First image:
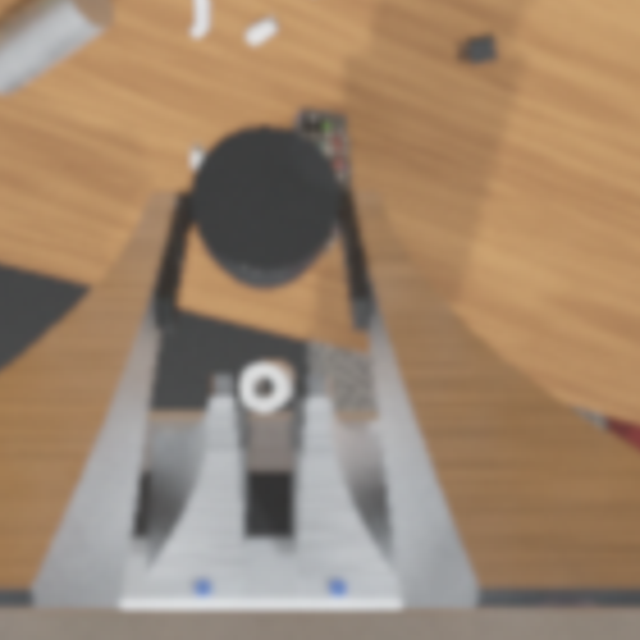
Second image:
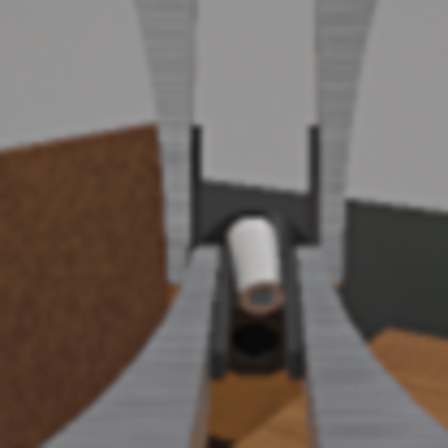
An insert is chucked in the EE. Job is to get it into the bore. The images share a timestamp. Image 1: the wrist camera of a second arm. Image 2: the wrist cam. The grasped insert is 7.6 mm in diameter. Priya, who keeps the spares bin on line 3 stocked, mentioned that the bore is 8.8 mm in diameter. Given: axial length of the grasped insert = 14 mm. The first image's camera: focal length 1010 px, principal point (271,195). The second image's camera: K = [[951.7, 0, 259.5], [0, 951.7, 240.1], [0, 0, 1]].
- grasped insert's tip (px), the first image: (263,387)
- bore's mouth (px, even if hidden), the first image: (265,235)
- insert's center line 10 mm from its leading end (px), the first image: (271,383)
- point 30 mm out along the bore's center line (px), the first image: (266,266)
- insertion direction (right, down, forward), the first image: [0.00, -0.25, -0.97]
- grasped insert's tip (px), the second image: (251,235)
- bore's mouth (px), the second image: (254,342)
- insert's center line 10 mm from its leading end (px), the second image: (259,278)
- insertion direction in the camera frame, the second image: [0.00, -0.60, 0.80]
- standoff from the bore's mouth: 1.1 mm
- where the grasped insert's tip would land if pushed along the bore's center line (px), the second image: (251,231)
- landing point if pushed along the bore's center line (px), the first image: (263,387)
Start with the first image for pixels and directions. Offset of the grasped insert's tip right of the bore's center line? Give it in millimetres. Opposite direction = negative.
-0.3
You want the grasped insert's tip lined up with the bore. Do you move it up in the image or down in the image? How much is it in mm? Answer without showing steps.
up, 25.8 mm
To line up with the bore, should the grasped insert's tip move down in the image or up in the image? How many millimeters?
up, 25.8 mm
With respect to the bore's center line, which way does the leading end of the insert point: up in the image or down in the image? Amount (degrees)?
down, 8.1 deg
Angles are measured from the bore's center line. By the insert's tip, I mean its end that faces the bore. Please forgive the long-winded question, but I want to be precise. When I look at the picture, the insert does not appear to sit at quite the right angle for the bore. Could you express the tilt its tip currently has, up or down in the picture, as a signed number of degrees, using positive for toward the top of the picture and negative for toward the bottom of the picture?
-8.1°
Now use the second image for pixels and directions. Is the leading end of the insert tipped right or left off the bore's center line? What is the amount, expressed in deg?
left, 7.9 deg
